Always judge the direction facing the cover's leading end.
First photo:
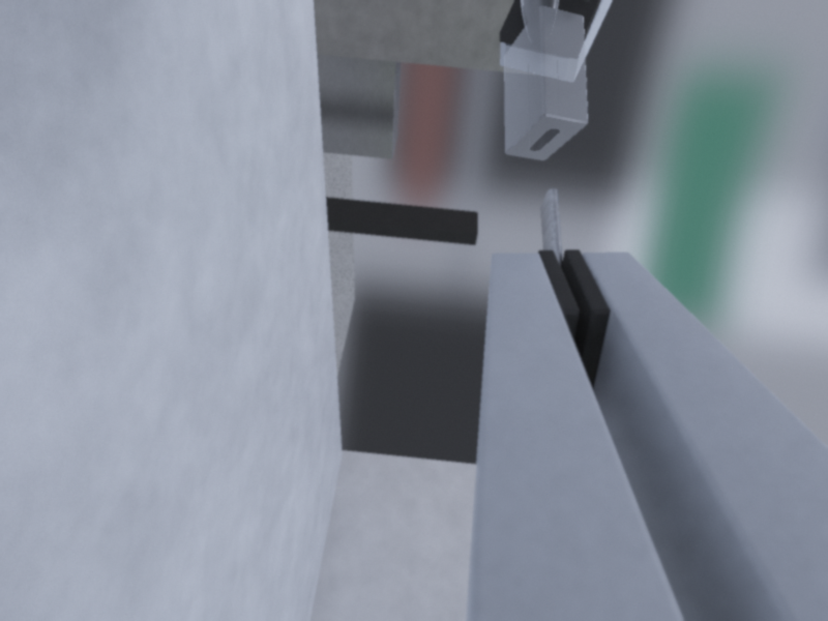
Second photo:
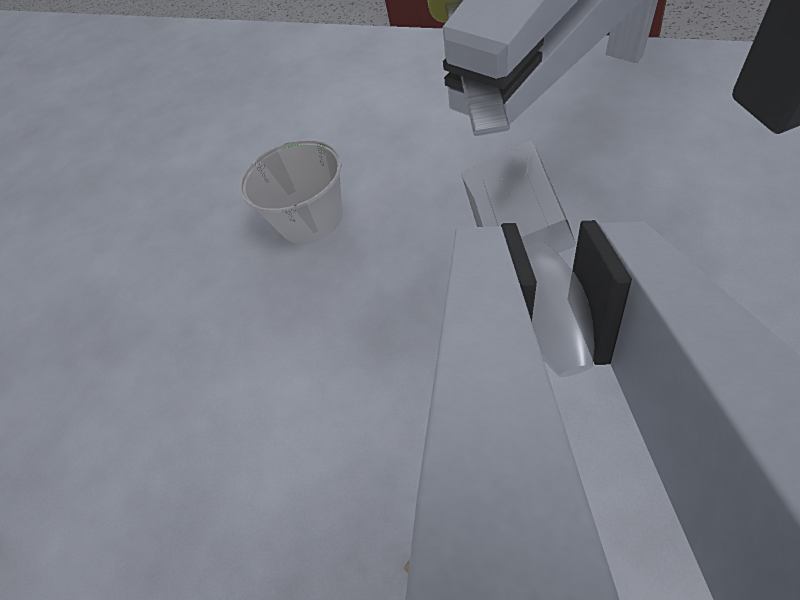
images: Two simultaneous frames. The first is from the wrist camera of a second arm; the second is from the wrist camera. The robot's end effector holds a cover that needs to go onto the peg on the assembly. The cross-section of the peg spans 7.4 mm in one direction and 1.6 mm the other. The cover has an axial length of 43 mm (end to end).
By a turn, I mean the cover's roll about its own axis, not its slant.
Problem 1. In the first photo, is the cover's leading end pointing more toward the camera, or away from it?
toward

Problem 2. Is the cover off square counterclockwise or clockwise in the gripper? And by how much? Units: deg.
24° clockwise

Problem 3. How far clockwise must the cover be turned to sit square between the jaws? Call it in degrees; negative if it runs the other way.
-24
